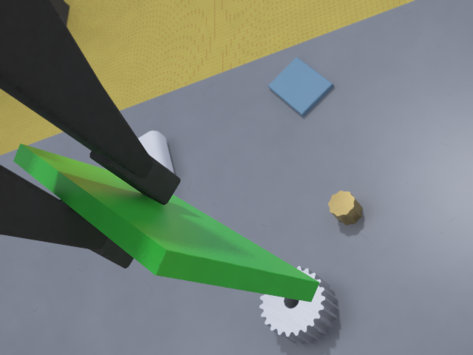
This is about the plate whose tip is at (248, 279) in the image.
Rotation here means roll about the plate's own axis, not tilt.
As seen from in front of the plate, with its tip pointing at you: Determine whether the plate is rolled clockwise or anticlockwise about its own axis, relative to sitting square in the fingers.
Anticlockwise
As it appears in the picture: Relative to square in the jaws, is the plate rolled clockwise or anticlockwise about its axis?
Anticlockwise
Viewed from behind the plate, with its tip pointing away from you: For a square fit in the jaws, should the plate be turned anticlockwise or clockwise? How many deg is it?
Anticlockwise, 15 degrees
